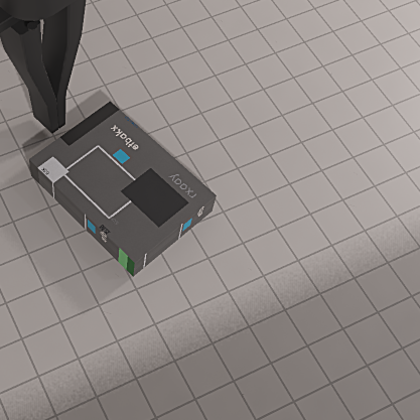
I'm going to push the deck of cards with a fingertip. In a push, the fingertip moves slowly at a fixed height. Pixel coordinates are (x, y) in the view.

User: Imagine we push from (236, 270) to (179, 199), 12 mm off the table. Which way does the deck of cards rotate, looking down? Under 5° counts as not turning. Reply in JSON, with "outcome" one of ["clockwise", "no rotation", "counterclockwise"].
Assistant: {"outcome": "counterclockwise"}
